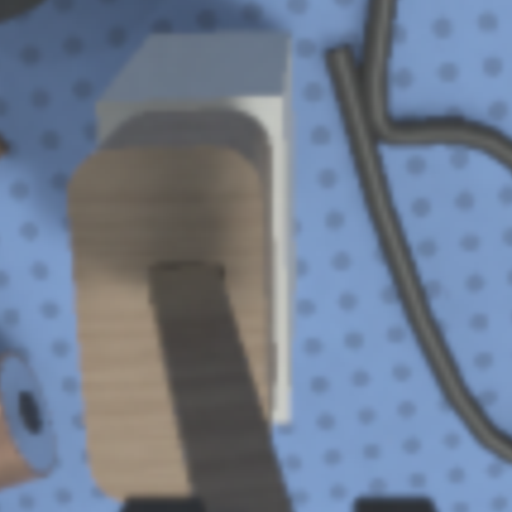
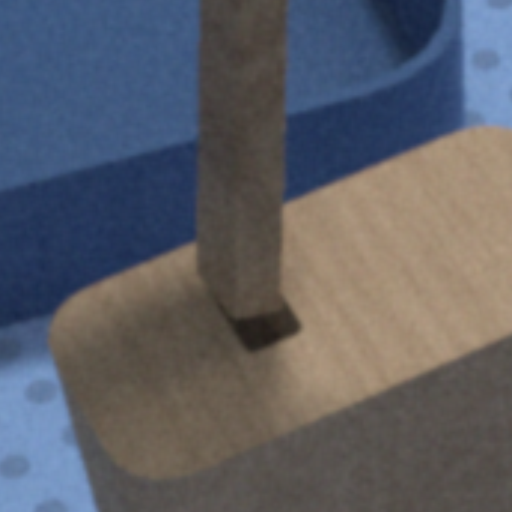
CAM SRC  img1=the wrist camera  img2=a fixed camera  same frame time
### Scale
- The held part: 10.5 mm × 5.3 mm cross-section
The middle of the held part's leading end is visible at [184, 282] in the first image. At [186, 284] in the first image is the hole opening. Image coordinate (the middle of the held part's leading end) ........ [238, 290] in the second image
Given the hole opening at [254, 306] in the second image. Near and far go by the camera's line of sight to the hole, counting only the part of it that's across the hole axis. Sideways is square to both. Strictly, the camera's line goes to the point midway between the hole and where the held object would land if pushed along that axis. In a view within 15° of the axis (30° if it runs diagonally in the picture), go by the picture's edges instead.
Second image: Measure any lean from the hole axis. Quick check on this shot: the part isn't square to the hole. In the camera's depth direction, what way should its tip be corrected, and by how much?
Away from the camera, 16°
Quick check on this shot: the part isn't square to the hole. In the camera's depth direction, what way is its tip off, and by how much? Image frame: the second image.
Toward the camera, 16°
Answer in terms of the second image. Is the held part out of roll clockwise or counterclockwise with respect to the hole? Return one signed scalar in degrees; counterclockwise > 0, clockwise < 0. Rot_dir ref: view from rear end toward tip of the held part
-1
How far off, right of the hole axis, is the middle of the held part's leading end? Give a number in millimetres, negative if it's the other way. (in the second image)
-1
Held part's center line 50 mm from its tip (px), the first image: [242, 507]
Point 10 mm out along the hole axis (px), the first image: [178, 304]
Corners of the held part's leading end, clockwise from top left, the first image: [147, 270], [219, 262], [219, 294], [149, 301]
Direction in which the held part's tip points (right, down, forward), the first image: [-0.22, -0.64, 0.74]
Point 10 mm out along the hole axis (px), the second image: [240, 239]
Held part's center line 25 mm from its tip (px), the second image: [242, 66]
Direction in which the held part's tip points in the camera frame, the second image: [-0.06, 0.86, 0.51]
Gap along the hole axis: 3 mm
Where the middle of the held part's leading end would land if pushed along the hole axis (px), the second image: [242, 311]
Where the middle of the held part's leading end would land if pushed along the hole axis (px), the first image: [186, 276]
